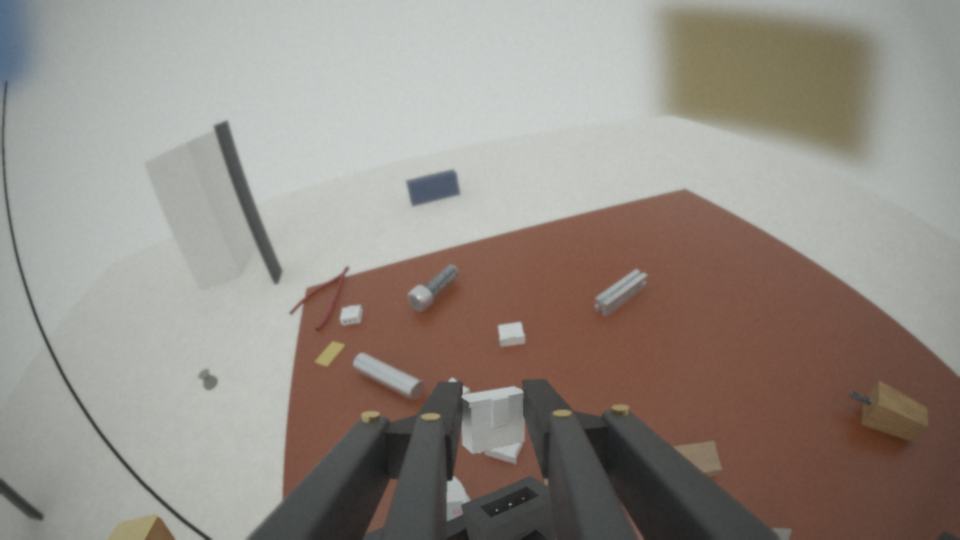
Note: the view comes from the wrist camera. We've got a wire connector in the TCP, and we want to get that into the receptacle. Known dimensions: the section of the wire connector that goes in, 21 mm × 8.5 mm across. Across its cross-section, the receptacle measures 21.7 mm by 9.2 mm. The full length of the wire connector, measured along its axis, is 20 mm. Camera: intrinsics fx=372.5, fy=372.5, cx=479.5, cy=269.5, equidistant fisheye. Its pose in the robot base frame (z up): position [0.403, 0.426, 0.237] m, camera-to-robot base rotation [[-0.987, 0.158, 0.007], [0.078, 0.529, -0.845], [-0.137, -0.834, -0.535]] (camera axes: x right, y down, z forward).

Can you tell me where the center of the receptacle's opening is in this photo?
(509,501)
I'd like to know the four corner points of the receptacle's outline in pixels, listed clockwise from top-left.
(479,506), (526,486), (539,495), (490,517)
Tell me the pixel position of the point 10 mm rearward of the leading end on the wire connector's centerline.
(493,419)
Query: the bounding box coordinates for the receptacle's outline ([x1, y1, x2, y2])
[479, 486, 539, 517]
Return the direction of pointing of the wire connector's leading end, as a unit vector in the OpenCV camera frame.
[0.02, 1.00, -0.04]
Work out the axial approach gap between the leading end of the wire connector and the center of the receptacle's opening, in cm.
2.72 cm
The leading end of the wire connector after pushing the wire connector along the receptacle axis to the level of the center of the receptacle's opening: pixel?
(503,501)
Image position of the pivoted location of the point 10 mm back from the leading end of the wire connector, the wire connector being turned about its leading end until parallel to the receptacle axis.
(489,420)
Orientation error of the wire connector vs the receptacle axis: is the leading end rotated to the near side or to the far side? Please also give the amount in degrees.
near side, 3°
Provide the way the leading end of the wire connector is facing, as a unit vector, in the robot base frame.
[0.14, 0.57, -0.81]
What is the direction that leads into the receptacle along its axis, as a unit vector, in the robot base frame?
[0.00, 0.52, -0.85]
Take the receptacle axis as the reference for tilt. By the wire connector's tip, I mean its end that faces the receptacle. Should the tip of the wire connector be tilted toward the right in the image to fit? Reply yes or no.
yes
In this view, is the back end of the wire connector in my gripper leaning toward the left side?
No
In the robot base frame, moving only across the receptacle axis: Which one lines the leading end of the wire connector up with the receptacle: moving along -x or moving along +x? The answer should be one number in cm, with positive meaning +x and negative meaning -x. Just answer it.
-0.23
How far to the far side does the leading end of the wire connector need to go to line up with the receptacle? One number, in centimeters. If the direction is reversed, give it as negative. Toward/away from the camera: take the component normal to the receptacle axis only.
-0.07
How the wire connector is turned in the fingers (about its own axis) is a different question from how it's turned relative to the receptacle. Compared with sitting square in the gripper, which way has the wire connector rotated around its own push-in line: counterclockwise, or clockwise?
It has rotated counterclockwise, by 27 degrees.
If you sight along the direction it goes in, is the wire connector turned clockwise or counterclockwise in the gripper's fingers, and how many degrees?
Counterclockwise, 27 degrees
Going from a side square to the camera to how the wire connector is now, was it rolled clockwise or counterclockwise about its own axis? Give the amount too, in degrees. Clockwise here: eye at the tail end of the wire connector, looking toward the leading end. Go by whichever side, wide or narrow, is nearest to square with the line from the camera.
counterclockwise, 28°
